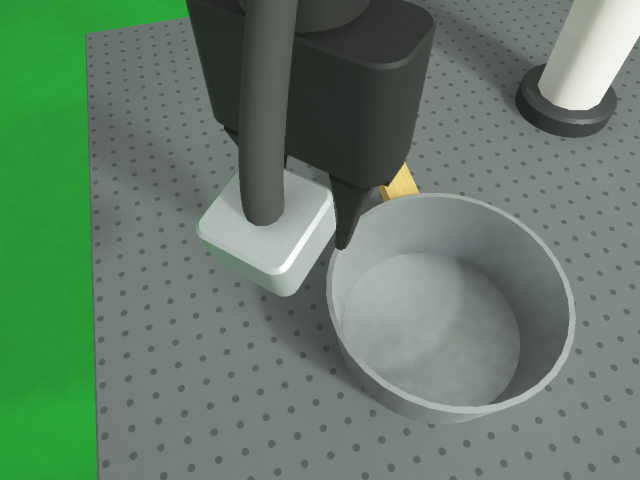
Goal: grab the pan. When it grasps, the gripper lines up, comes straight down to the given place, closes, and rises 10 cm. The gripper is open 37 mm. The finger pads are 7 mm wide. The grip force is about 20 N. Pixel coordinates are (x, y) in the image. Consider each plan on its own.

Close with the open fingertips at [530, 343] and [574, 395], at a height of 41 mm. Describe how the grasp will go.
It swings in the fingers, since they grip too far from its center of mass.

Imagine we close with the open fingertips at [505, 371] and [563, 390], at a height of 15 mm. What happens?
It swings in the fingers, since they grip too far from its center of mass.
